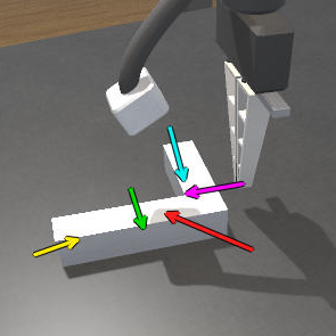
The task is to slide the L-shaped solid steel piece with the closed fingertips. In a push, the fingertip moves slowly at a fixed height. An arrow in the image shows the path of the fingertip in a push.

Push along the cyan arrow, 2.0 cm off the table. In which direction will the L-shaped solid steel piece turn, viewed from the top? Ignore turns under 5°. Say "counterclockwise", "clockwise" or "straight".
clockwise
